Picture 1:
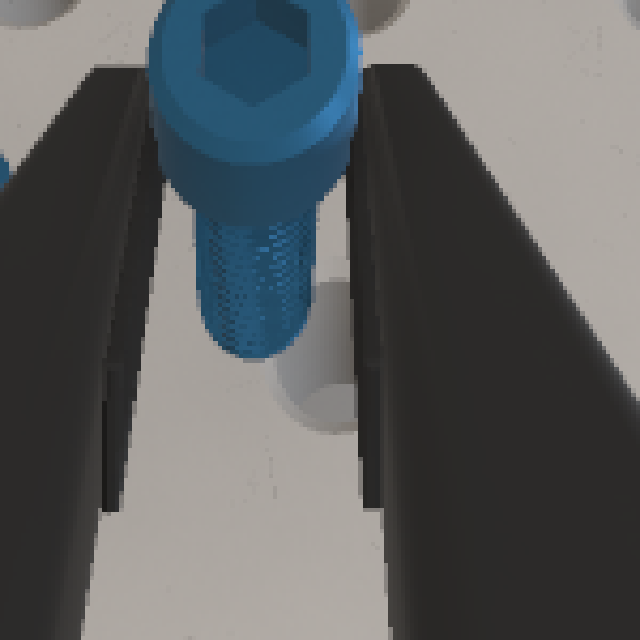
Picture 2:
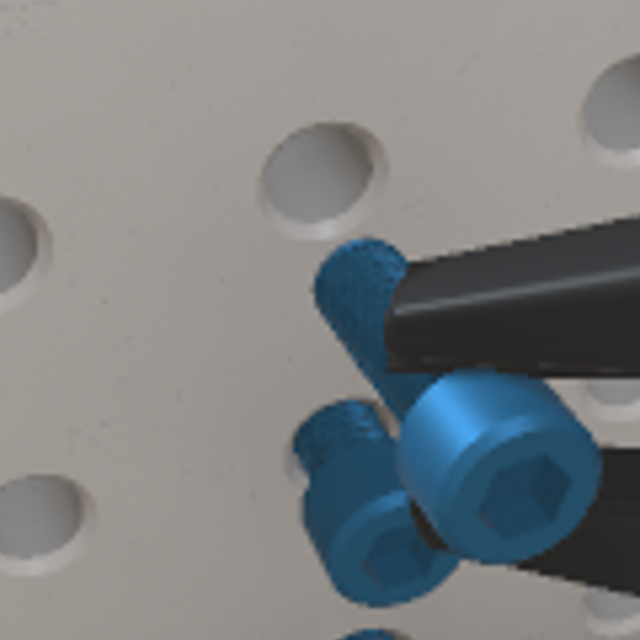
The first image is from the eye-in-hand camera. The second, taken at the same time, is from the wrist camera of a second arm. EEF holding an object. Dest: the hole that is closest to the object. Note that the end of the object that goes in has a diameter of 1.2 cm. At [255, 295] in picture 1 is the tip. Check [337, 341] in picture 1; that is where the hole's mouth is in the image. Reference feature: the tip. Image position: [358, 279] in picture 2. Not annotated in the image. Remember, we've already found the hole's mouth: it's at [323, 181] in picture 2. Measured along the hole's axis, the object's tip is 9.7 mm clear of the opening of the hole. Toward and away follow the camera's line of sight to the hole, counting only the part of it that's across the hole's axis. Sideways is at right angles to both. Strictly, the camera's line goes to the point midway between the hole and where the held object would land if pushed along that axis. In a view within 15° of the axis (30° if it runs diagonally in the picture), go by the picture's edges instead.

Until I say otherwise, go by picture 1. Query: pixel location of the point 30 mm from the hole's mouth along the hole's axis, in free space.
[330, 178]
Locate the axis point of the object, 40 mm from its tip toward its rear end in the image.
[255, 81]
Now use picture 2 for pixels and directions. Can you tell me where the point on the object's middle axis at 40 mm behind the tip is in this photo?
[500, 465]
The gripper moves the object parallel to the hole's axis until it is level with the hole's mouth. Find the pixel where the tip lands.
[332, 237]
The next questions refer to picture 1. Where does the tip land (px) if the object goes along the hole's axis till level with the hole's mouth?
[260, 344]
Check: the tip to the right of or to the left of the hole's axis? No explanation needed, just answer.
left
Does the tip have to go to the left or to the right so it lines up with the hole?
right
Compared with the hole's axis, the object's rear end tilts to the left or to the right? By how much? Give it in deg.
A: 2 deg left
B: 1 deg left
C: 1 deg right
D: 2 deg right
D
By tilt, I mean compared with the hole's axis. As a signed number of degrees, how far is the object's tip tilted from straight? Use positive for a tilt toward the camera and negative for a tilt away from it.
-3°
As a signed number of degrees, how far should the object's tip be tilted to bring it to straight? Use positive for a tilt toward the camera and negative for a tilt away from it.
+3°
